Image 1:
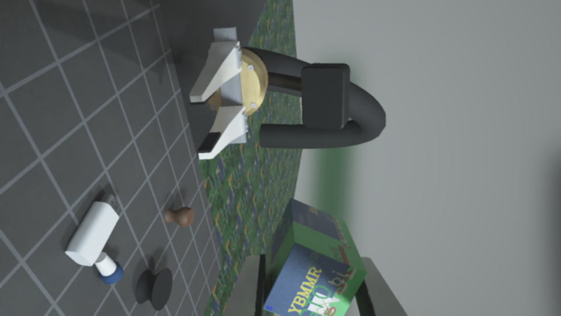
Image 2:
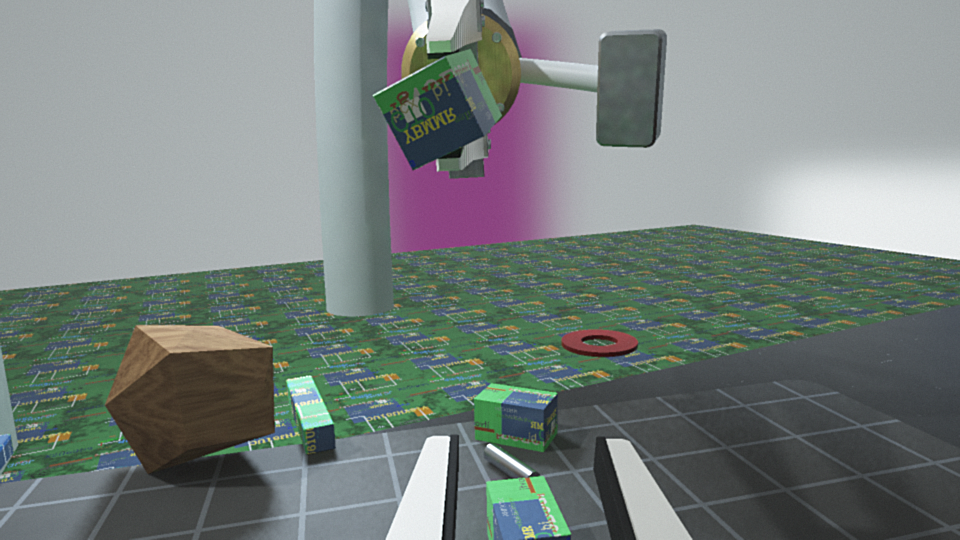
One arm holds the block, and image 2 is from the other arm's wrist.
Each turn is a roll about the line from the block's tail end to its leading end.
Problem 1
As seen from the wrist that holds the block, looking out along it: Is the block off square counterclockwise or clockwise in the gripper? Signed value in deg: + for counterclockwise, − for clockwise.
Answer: -24

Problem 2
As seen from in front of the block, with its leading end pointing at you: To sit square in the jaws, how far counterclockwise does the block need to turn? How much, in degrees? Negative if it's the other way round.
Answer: -24
